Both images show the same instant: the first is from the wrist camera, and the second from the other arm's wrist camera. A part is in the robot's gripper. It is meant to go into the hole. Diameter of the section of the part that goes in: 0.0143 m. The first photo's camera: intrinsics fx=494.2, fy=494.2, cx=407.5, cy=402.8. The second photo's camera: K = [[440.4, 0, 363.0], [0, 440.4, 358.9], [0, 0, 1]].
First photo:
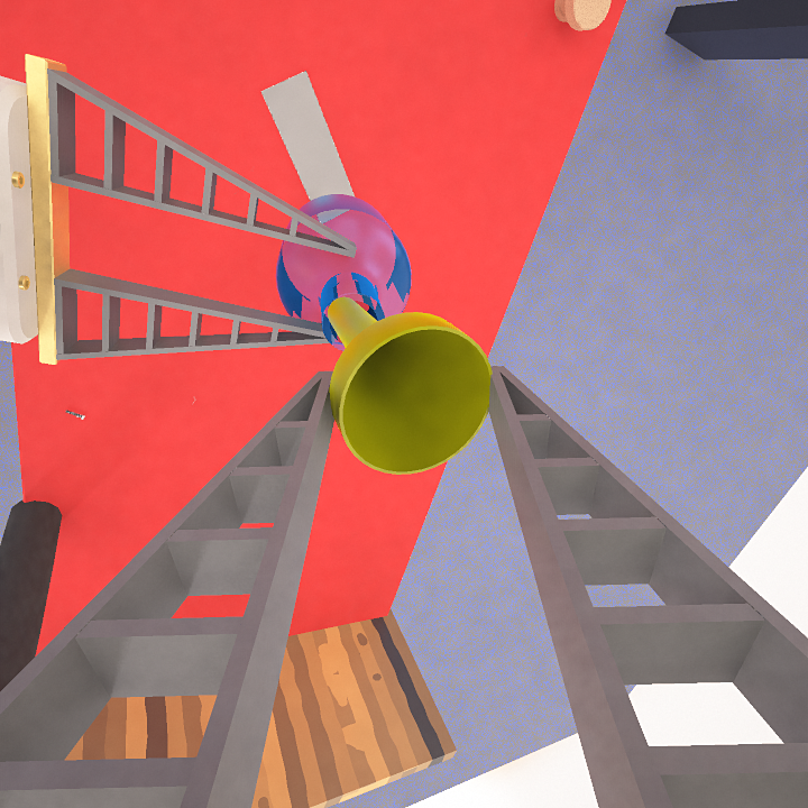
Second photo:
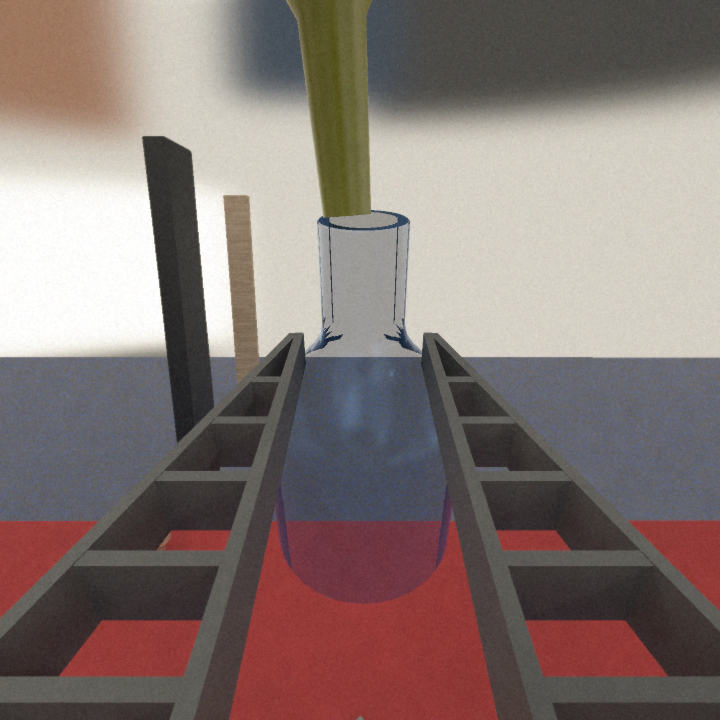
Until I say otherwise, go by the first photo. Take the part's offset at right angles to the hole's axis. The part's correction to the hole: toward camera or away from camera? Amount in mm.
Away from camera, 5.5 mm.
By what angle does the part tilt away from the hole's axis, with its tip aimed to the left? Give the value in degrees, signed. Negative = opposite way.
11
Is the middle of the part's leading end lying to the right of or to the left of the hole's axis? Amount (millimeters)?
3.0 mm left
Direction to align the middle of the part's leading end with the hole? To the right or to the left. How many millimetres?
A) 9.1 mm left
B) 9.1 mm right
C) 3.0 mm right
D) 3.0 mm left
C
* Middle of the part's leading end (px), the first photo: x=343, y=312
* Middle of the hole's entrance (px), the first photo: x=354, y=324
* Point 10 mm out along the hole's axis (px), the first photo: x=356, y=334
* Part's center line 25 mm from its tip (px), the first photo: x=363, y=336
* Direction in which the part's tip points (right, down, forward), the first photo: [-0.36, -0.45, 0.82]
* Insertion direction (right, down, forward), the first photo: [-0.16, -0.49, 0.86]
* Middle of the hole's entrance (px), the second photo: x=363, y=219
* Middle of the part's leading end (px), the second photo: x=347, y=215
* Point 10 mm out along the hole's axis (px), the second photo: x=363, y=176
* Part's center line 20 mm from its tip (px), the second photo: x=339, y=121
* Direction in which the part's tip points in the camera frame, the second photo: [0.07, 0.94, 0.33]
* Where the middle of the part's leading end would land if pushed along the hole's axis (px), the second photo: x=347, y=224
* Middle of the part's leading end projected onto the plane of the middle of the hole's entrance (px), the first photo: x=343, y=311
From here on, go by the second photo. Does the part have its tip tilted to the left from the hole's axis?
No
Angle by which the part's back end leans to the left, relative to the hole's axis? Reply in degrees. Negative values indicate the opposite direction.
4
